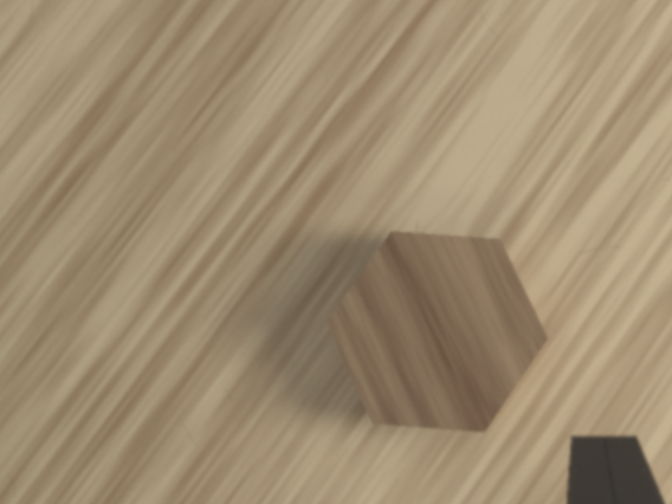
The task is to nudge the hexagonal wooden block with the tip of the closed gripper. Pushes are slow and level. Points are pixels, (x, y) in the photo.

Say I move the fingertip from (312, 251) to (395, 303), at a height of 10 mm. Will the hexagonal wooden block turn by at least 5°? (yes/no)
no

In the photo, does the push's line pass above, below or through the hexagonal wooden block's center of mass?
Through it

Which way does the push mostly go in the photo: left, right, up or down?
right
